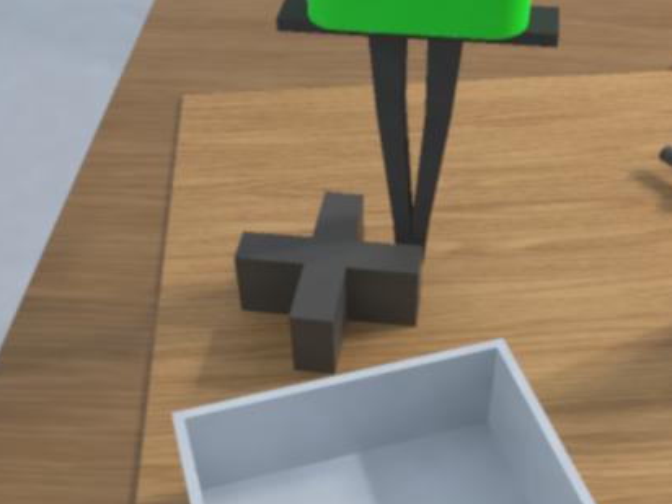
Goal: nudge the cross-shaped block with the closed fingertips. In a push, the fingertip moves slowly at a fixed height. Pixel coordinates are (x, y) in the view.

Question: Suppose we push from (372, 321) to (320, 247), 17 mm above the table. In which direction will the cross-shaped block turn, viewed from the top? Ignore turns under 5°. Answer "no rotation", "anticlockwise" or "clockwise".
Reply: anticlockwise
